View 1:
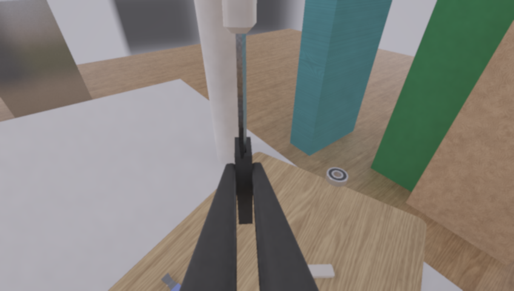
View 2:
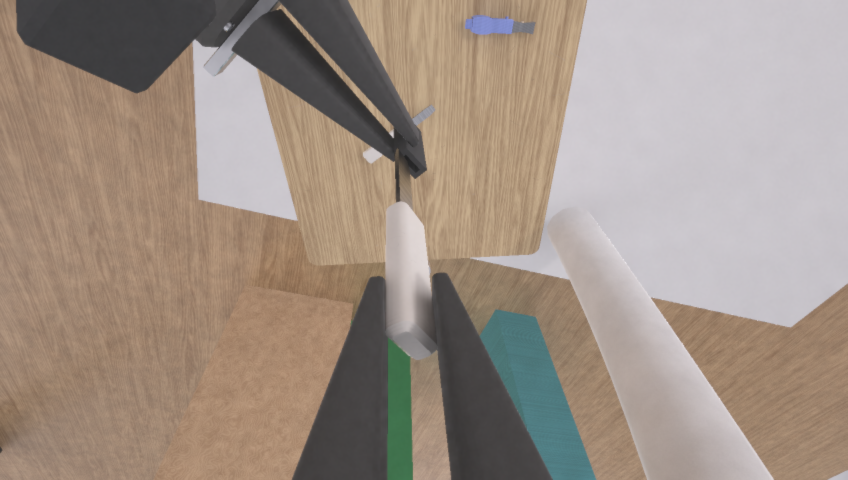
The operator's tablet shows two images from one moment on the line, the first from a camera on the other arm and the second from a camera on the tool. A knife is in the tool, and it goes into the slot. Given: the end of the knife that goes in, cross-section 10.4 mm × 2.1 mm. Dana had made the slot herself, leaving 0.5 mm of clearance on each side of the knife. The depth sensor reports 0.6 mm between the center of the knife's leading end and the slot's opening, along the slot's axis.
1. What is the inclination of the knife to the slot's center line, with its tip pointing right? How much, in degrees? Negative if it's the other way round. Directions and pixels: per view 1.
-0.8

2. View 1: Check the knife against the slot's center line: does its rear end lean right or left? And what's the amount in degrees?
right, 0.8 degrees

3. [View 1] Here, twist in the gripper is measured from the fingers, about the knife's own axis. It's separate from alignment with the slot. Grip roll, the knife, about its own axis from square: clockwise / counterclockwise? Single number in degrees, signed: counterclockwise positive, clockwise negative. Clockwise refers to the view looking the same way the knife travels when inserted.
29.3

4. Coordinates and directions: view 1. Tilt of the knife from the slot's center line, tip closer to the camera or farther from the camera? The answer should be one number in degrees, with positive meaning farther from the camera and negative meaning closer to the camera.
-1.1

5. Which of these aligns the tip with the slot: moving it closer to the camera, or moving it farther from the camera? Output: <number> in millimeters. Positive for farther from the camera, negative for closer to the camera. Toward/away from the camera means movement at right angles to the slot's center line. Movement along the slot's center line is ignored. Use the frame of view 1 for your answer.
6.9

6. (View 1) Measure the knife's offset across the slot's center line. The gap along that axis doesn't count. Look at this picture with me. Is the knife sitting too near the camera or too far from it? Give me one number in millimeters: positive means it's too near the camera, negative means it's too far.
+6.9 mm

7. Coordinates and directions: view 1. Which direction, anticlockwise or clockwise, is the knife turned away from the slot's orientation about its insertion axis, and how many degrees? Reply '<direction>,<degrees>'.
clockwise,9.0
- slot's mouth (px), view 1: (242, 145)
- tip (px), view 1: (243, 153)
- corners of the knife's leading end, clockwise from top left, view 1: (243, 148), (245, 148), (243, 159), (240, 158)
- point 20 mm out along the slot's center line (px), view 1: (241, 108)
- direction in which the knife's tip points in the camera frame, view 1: [-0.01, 0.84, 0.55]
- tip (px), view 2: (401, 155)
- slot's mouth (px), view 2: (410, 164)
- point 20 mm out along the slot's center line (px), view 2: (412, 184)
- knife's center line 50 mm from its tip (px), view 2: (405, 214)
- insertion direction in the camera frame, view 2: [-0.06, -0.62, 0.78]
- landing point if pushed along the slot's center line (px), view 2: (401, 154)
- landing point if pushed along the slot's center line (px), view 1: (243, 154)
